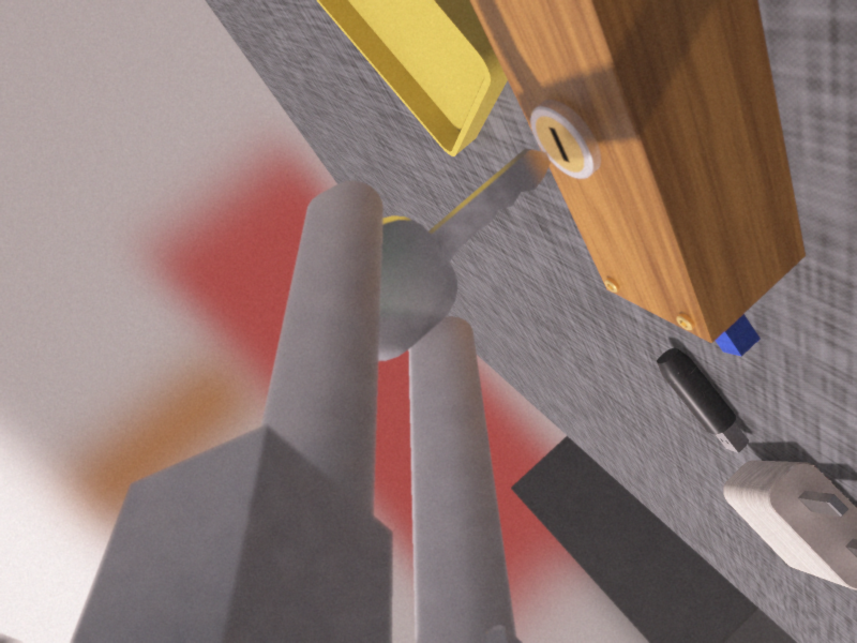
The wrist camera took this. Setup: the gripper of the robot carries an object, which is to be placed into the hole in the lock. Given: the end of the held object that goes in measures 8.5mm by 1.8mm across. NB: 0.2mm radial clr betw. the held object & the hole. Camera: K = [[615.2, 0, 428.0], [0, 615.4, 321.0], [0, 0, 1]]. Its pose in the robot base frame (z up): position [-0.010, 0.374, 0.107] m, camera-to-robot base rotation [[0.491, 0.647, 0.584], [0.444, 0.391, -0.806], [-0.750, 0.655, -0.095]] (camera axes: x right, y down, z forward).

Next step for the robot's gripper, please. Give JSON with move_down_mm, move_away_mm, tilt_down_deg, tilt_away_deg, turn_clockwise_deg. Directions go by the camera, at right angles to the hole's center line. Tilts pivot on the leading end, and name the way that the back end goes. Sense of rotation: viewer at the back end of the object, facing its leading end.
{"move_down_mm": 0.0, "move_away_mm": 0.0, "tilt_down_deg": 0, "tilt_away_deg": 0, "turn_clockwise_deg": 0}
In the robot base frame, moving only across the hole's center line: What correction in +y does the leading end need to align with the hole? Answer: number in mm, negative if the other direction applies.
0
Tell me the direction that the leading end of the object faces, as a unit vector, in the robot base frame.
[0.00, 0.00, -1.00]
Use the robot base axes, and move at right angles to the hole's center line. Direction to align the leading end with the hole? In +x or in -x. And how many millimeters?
0 mm
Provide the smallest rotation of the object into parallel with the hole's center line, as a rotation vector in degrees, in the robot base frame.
[0, 0, 0]
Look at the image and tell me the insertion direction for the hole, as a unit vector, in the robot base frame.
[0.00, 0.00, -1.00]
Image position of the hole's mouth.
[559, 144]
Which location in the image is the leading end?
[546, 156]
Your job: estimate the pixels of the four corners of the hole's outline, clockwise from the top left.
[548, 126], [555, 128], [570, 162], [563, 160]
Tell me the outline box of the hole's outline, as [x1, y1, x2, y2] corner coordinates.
[548, 126, 570, 162]
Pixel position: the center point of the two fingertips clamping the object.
[397, 276]
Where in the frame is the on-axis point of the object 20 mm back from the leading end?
[476, 216]
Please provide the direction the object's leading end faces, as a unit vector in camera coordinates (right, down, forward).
[0.75, -0.65, 0.10]
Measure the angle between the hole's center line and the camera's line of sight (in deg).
65°
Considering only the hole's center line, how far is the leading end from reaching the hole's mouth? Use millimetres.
4 mm
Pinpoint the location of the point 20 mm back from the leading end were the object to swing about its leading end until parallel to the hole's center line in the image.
[476, 216]
